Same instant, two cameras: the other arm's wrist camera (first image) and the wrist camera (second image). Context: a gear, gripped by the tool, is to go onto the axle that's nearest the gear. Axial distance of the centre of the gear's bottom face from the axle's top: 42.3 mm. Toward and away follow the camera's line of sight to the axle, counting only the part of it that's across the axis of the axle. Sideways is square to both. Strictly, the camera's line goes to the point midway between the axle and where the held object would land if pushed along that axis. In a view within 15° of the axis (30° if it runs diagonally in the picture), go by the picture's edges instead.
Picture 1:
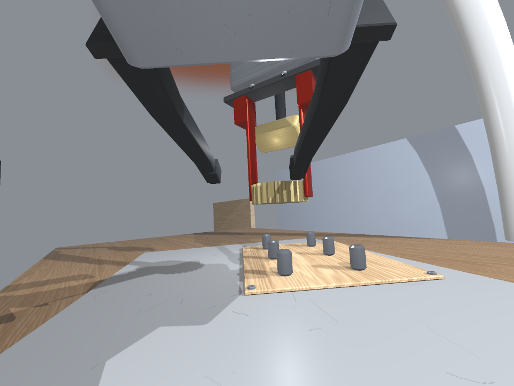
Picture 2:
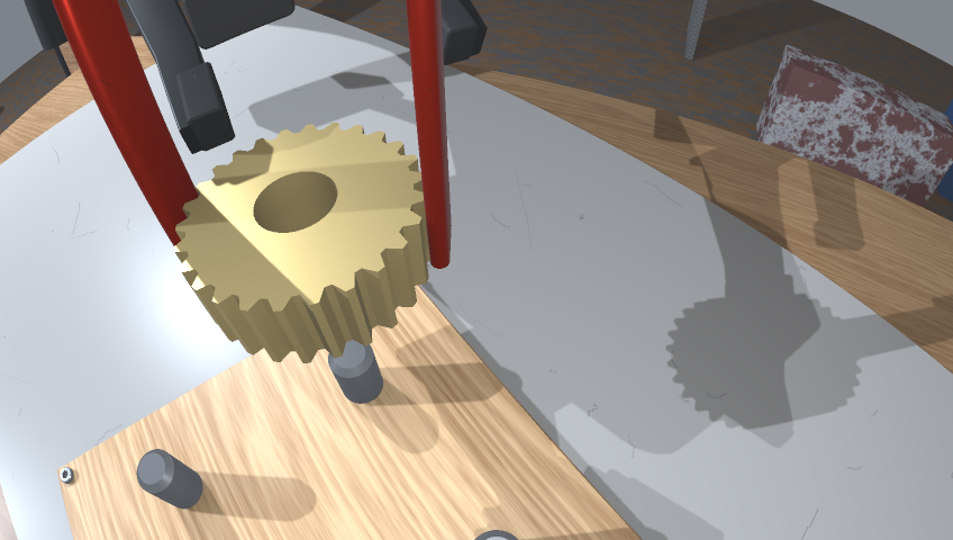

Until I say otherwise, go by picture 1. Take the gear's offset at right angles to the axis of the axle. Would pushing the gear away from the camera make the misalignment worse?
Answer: Yes
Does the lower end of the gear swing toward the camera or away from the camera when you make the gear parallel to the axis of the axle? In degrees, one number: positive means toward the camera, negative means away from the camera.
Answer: 0
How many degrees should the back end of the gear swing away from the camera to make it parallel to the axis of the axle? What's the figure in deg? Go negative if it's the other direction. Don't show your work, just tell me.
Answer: 0
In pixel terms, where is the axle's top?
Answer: (283, 249)
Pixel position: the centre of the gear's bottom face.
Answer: (280, 203)
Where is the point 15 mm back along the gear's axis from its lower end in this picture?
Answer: (279, 186)
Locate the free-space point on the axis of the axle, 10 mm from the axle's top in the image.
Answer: (283, 238)
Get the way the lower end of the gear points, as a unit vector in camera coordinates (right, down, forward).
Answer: [0.05, 1.00, -0.08]
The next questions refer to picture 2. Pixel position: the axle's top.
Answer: (349, 353)
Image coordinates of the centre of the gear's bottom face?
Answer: (315, 258)
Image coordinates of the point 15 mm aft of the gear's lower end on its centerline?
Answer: (297, 209)
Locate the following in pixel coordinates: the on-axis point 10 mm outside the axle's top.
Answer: (341, 335)
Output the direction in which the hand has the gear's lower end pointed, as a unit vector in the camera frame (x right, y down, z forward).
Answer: [0.00, 0.63, 0.78]
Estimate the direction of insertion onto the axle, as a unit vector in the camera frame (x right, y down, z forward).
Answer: [0.00, 0.63, 0.78]
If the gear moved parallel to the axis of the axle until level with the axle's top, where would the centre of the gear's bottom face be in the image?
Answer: (352, 354)
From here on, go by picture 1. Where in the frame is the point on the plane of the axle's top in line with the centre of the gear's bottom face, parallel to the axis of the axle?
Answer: (282, 249)
